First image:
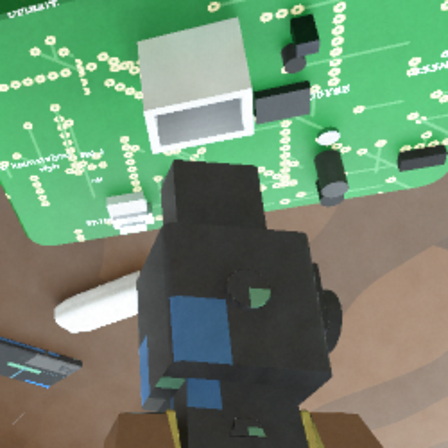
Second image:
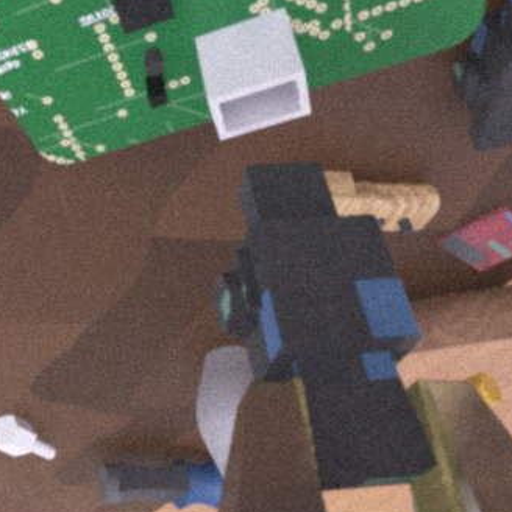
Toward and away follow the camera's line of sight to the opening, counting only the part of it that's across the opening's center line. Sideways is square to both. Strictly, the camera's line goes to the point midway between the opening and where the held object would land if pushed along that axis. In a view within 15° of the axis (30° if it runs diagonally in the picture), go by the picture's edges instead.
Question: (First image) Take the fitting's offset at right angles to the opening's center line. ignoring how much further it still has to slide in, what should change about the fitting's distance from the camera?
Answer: make it farther
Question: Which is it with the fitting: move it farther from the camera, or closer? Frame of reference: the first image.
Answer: Move it farther from the camera, 3.0 mm.
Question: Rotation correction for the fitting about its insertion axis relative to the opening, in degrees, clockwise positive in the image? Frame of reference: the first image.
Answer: -21.9
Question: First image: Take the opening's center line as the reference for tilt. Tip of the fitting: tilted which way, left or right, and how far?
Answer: 1.6° to the right
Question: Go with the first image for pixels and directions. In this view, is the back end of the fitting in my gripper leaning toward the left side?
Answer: Yes
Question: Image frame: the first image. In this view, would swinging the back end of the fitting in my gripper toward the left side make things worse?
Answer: Yes
